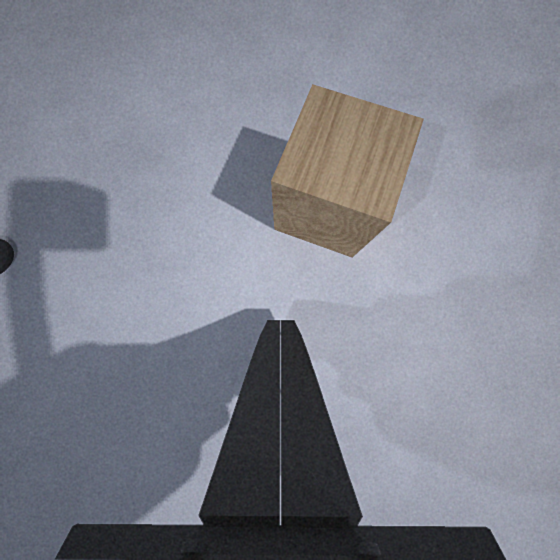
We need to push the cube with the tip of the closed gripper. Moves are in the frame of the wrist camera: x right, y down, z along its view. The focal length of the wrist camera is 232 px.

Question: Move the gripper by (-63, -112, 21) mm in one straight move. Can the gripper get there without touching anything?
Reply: Yes

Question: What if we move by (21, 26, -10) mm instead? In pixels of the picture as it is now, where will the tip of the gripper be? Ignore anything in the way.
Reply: (325, 387)
